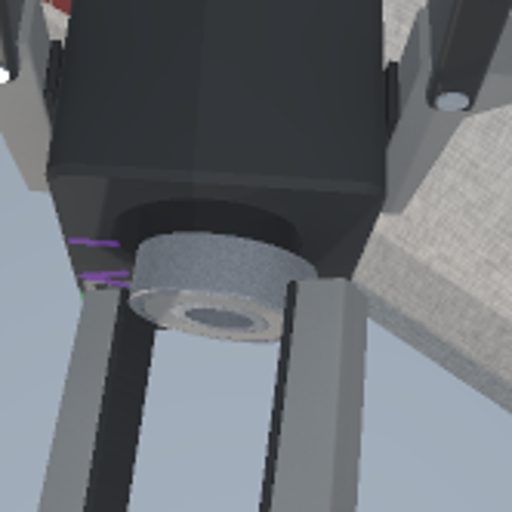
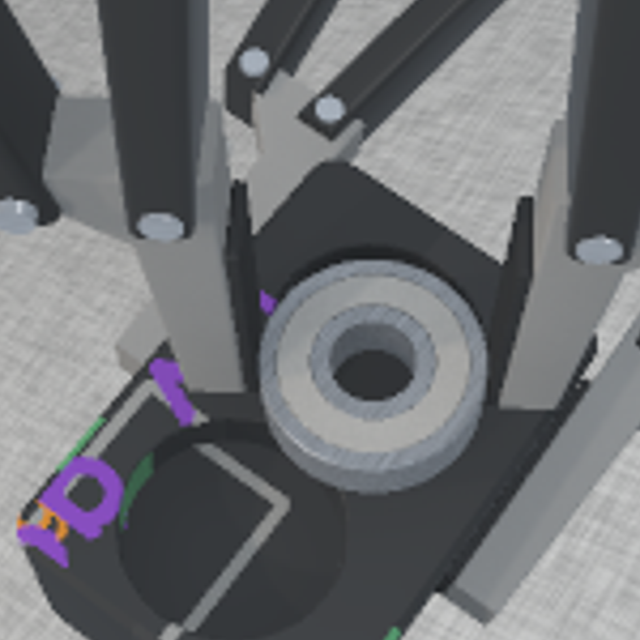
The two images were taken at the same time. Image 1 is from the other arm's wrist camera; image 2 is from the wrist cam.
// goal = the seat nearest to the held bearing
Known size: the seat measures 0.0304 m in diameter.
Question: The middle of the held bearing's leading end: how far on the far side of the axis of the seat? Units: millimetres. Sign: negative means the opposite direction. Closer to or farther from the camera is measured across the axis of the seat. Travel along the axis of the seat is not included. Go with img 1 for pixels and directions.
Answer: 6.7
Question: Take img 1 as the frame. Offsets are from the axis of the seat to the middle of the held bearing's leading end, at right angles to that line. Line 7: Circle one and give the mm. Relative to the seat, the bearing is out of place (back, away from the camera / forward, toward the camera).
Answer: Back, away from the camera, 6.7 mm
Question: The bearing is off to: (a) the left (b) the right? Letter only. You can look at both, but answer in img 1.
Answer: b
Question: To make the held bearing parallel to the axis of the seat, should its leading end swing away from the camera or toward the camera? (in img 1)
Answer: Away
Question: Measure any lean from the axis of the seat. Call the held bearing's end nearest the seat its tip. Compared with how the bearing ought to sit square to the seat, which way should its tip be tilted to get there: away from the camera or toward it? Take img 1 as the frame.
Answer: Away from the camera
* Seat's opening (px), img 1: (205, 239)
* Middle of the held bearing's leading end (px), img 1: (227, 265)
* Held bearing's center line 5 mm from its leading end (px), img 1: (222, 294)
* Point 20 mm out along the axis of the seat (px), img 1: (197, 359)
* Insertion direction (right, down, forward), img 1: [0.06, -0.91, 0.41]
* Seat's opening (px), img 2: (376, 341)
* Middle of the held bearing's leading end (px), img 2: (373, 387)
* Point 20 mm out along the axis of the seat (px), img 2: (394, 278)
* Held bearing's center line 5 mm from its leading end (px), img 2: (373, 373)
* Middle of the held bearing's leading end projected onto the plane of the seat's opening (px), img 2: (371, 392)
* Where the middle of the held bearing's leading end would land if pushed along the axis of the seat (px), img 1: (228, 255)
